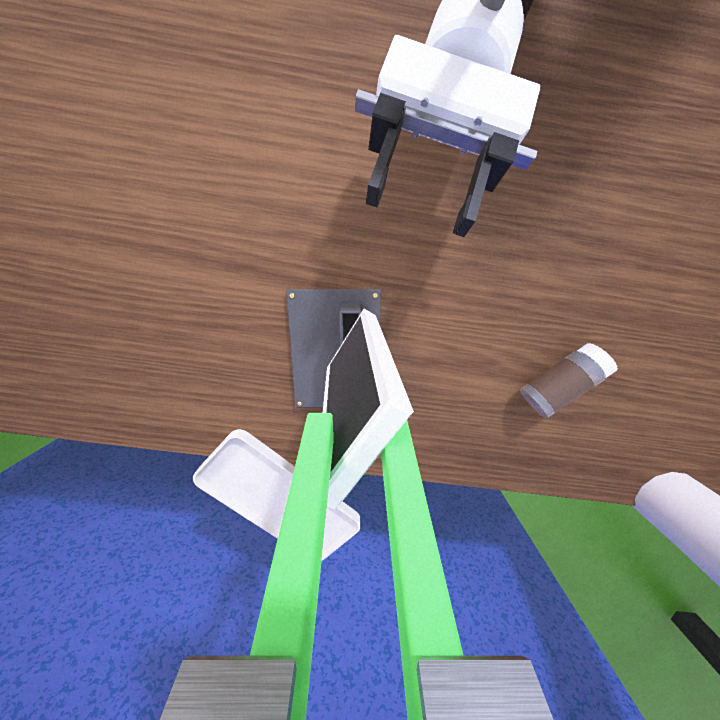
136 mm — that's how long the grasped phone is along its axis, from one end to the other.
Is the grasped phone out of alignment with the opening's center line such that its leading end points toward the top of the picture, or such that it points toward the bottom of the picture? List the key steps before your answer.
Leading end at (350, 341)
50 mm back along its center line: (352, 368)
If it were straight, that would be at (349, 361)
The difference has a component of 6.7 px toward the bottom of the picture
At about 1.49 px/mm, that's 6.7 / 1.49 = 4.5 mm
Its rear end leans asin(4.5 / 50) = 5° that way, so its leading end points toward the top of the picture
Final answer: Up
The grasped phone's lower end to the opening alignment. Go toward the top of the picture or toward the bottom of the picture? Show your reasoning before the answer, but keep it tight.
Leading end at (350, 341), opening at (350, 349)
Gap along the axis ≈ 15.0 mm
Pushed straight in, it lands at (350, 337)
Its miss has a component of 12.1 px toward the top of the picture
Scale that way ≈ 1.15 px/mm
Offset = 12.1 / 1.15 = 10.5 mm
Final answer: Down
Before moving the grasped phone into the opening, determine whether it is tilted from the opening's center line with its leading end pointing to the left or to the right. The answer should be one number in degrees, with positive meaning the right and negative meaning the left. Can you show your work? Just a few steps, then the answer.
Leading end at (350, 341)
50 mm back along its center line: (352, 368)
If it were straight, that would be at (349, 361)
The difference has a component of 3.2 px to the right
At about 1.57 px/mm, that's 3.2 / 1.57 = 2.0 mm
Its rear end leans asin(2.0 / 50) = 2° that way, so its leading end points to the left
Final answer: -2
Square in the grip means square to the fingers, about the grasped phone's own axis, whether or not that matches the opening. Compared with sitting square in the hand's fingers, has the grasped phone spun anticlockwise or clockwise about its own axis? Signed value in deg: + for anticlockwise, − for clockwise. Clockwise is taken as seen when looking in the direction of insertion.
-31
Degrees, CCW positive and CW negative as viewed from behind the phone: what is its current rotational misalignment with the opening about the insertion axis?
-31°
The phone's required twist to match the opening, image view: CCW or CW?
CCW
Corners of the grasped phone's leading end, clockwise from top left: (364, 310), (372, 315), (337, 370), (329, 366)
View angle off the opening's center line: 16°
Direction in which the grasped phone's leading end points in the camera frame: [-0.05, -0.42, 0.91]
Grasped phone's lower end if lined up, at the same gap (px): (350, 354)
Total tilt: 6°
